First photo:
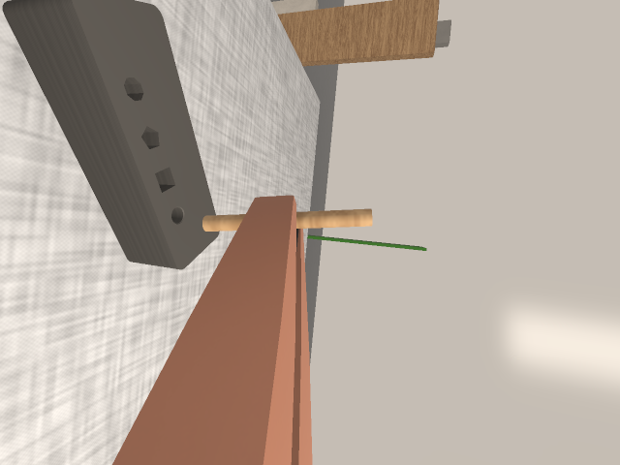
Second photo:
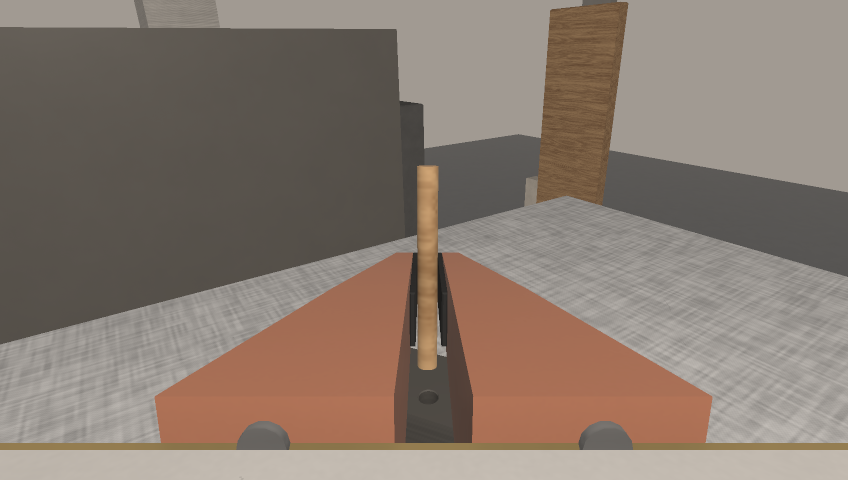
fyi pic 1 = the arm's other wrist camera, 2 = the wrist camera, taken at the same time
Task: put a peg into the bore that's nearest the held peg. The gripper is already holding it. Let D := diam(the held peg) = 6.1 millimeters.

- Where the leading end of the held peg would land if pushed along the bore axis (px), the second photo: (428, 402)
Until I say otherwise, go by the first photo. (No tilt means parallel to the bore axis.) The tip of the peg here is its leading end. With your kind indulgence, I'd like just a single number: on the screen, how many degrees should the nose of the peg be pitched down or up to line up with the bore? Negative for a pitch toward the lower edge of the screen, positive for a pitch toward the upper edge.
+7°
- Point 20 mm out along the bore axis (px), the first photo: (221, 219)
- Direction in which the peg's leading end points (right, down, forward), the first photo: [-0.99, 0.03, 0.15]
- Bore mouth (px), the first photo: (178, 215)
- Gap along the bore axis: 14.7 mm
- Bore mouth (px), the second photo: (428, 396)
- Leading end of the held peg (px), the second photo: (427, 365)
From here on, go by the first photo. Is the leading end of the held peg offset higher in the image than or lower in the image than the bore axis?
Lower
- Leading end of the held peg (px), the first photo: (206, 223)
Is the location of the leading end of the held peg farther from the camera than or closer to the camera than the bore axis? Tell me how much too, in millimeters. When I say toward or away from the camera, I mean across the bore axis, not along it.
Closer, 1.5 mm
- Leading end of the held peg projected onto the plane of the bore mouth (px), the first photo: (174, 220)
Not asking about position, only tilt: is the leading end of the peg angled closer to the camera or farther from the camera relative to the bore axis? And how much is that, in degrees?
Closer, 6°
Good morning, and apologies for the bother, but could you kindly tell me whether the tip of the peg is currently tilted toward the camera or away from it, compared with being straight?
Toward
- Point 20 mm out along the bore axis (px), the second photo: (427, 346)
